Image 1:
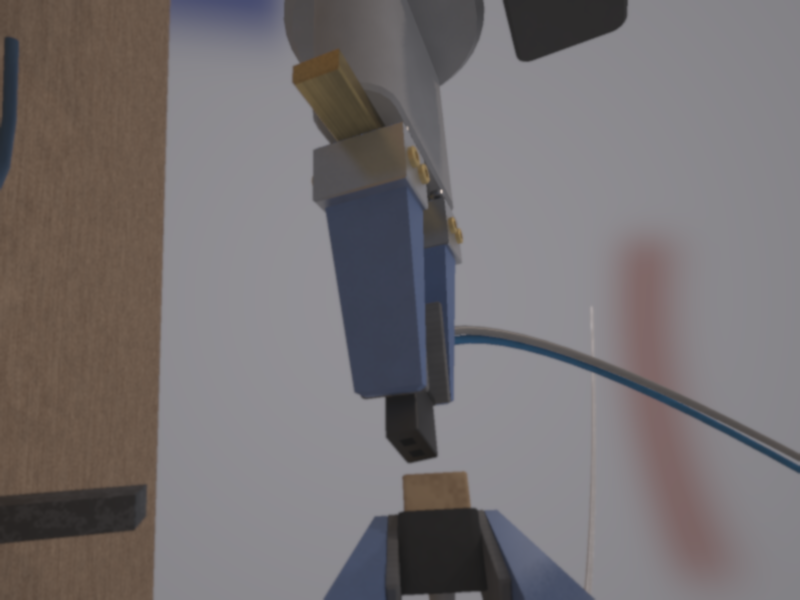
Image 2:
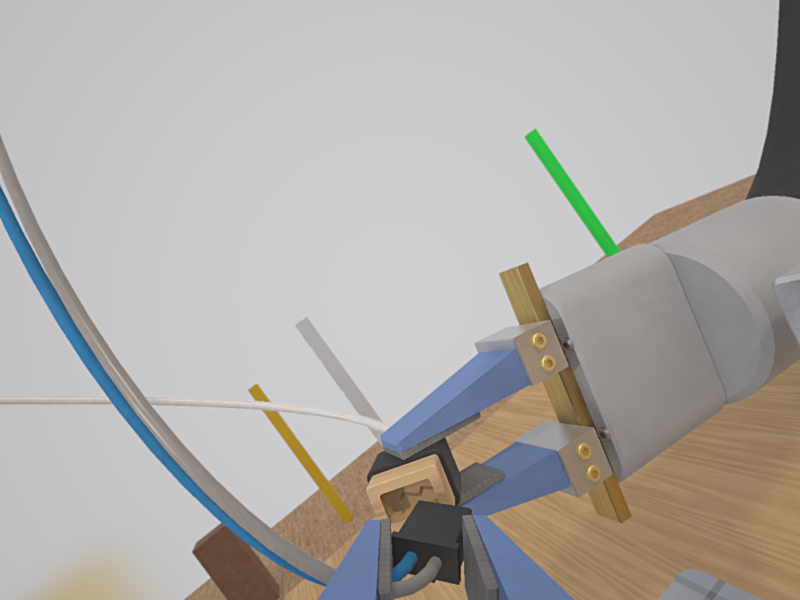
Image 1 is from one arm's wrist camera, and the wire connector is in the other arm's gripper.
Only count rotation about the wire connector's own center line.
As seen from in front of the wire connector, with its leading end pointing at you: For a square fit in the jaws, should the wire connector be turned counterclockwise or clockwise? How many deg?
2 degrees counterclockwise
